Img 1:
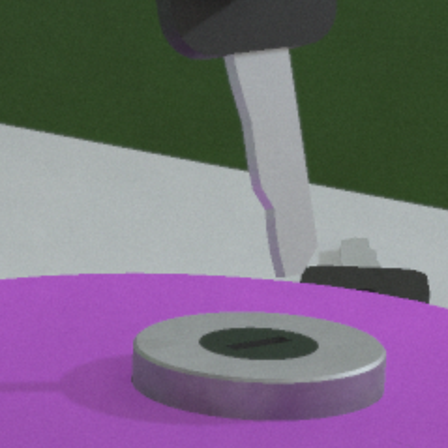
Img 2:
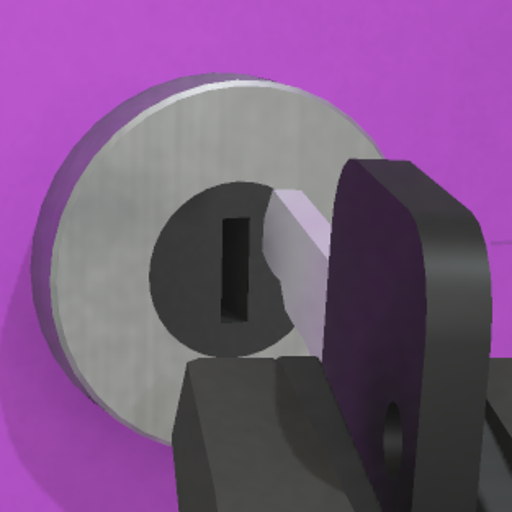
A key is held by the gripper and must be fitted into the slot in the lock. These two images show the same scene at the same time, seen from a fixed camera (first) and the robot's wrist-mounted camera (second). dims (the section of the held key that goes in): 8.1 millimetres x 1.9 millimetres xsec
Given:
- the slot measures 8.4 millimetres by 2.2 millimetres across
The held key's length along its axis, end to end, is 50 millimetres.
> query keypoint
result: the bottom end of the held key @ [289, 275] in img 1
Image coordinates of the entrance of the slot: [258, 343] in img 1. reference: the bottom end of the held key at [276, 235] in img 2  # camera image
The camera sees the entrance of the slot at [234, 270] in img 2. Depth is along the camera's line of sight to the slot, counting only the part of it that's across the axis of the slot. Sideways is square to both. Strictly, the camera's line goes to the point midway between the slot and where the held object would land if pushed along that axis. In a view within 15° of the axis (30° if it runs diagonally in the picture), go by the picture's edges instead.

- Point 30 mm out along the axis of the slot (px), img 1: [270, 93]
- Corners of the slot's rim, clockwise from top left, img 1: [224, 346], [280, 336], [292, 341], [235, 350]
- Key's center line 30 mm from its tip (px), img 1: [251, 25]
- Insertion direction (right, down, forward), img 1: [0.01, 0.96, 0.29]
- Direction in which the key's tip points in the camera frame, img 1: [0.16, 0.99, 0.04]
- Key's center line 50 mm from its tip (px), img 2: [444, 473]
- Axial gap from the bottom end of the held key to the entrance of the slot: 8 mm
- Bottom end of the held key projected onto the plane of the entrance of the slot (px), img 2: [231, 215]
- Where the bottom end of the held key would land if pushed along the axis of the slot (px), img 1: [286, 338]

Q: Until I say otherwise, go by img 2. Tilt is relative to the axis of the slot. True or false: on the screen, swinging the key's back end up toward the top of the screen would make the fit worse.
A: False

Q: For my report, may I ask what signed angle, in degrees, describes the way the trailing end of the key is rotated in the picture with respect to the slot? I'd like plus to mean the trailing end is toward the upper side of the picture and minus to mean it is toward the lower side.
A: -9°

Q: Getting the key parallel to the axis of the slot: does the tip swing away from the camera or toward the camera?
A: Toward

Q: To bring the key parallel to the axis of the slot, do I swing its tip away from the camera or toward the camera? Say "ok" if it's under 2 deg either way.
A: Toward

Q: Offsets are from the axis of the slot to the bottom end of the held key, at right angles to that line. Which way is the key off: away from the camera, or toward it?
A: toward

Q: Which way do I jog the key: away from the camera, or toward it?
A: away

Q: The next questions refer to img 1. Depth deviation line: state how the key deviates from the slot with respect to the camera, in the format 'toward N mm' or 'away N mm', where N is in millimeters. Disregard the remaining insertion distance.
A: away 3 mm

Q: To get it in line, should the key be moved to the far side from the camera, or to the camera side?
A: To the camera side, 3 mm.

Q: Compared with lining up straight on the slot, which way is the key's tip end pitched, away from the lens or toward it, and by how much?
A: Toward the lens, 13°
